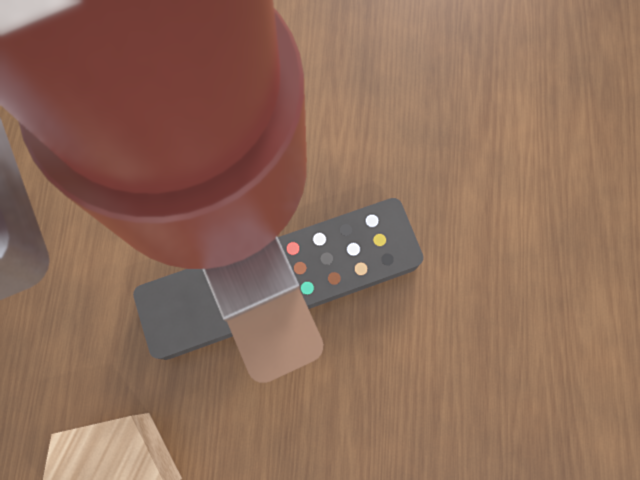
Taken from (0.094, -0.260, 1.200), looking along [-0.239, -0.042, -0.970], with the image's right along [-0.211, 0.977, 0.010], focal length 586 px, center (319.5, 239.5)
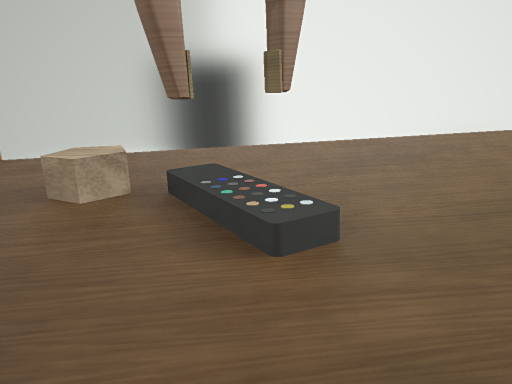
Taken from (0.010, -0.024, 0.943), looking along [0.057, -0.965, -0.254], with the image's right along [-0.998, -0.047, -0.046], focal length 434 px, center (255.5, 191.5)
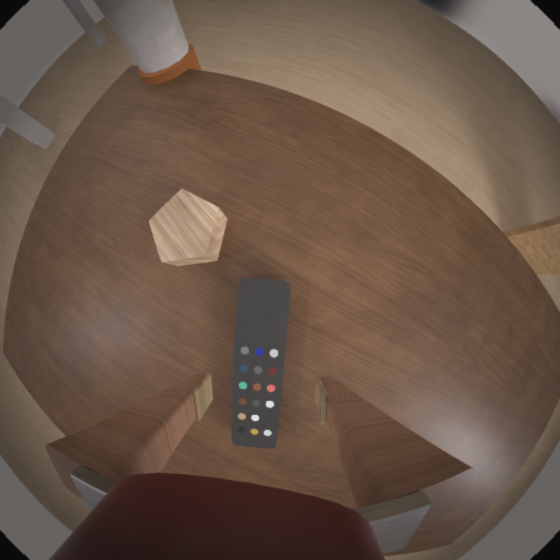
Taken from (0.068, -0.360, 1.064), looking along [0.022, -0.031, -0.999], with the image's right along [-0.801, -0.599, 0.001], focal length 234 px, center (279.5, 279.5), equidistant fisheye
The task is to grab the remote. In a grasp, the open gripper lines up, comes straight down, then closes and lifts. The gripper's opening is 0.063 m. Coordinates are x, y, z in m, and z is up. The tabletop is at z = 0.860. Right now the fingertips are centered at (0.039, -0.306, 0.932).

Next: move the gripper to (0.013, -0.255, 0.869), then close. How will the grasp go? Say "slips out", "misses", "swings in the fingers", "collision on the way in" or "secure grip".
secure grip

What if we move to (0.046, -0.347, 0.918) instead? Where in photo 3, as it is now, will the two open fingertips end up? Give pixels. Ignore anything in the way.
(244, 325) and (342, 324)

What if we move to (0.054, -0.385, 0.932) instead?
(269, 267) and (375, 268)

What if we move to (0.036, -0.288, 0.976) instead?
(176, 446) and (309, 456)

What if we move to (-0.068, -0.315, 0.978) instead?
(370, 498) and (457, 470)

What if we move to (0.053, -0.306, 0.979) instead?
(161, 406) and (306, 417)

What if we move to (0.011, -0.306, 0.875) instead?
(257, 379) and (330, 378)

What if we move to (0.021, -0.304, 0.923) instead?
(237, 399) and (332, 398)
